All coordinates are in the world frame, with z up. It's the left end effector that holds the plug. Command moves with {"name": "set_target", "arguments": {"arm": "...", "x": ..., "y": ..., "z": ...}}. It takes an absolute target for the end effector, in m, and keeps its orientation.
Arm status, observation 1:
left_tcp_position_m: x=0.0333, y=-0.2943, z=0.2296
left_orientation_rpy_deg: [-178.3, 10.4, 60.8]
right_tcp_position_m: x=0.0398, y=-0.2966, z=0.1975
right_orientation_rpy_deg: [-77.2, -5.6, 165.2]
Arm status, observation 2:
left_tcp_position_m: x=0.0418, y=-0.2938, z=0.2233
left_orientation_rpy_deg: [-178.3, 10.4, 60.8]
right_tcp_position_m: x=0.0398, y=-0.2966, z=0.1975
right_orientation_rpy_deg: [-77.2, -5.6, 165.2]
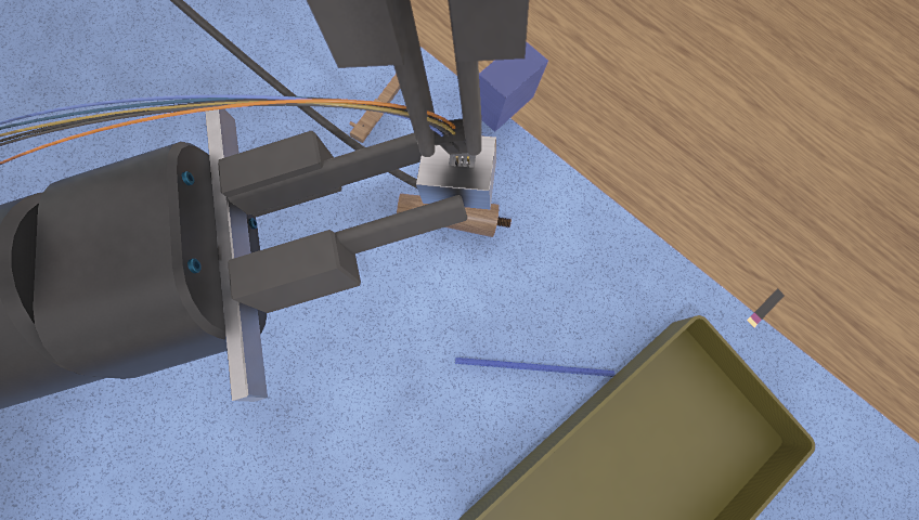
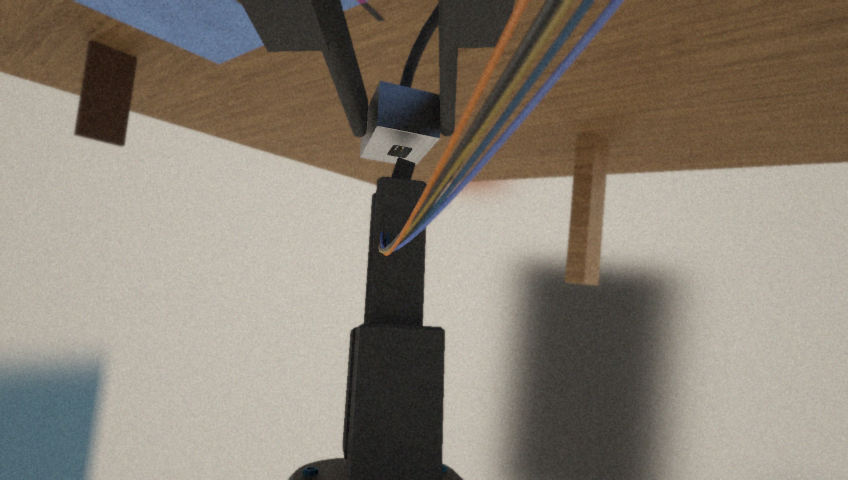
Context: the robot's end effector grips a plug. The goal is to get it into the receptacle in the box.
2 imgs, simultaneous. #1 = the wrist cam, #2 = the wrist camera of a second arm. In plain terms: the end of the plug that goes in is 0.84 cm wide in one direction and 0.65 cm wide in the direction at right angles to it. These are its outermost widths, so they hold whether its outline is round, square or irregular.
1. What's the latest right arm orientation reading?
[-77.2, -5.6, 165.2]

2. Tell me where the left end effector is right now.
x=0.0418, y=-0.2938, z=0.2233
